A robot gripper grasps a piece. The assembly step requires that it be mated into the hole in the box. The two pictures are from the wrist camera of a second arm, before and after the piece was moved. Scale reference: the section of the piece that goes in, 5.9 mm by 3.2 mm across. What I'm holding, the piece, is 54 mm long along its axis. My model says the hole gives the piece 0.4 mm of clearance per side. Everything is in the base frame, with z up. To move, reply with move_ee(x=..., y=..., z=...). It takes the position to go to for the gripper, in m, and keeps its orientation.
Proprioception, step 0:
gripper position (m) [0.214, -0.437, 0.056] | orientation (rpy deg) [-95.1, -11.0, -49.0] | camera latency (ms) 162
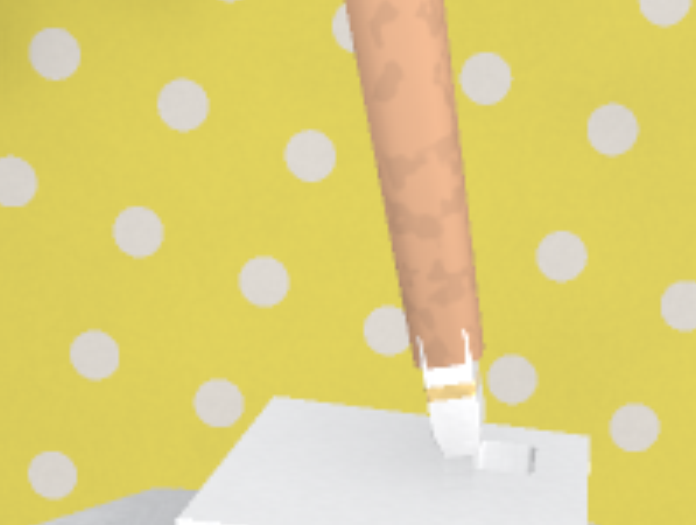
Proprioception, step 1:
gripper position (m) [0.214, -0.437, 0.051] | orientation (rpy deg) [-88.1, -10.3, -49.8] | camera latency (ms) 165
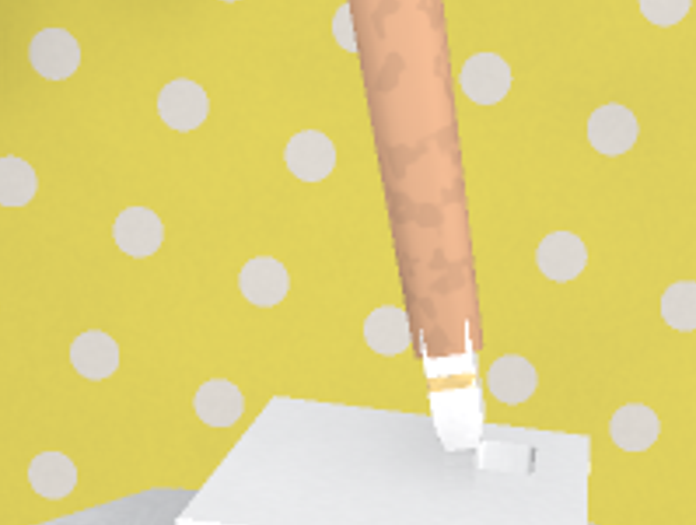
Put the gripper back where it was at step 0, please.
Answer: move_ee(x=0.214, y=-0.437, z=0.056)
